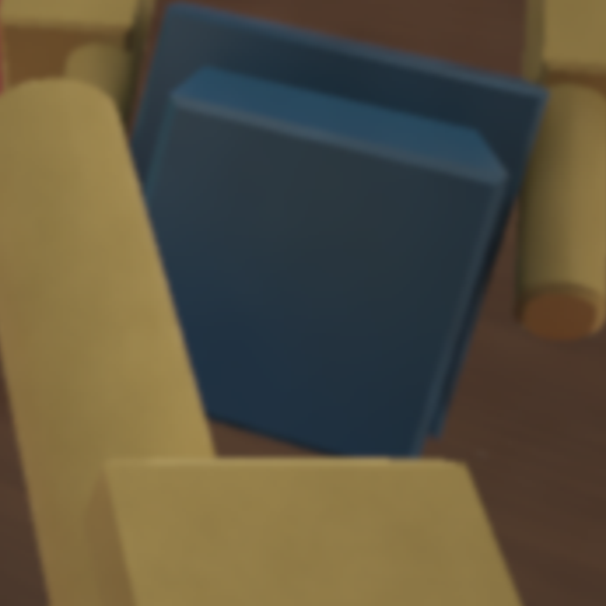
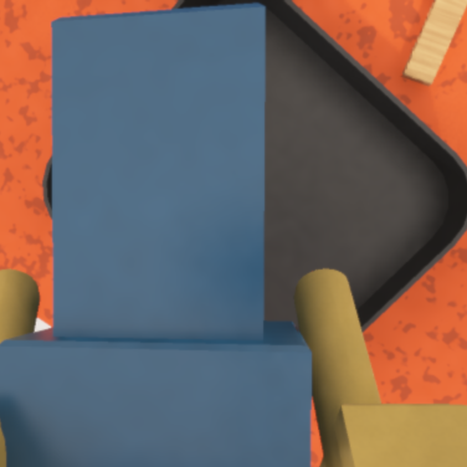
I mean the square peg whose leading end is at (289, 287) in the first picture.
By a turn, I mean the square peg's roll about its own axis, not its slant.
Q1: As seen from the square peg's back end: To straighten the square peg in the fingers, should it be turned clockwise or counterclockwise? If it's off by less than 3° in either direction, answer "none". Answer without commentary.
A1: Clockwise
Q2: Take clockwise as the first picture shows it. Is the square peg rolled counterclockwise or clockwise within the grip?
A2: Clockwise
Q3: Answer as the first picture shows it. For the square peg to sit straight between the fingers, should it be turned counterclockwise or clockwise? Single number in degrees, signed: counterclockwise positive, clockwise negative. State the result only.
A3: 9
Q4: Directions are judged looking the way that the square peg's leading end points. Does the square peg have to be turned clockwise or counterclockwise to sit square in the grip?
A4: Clockwise
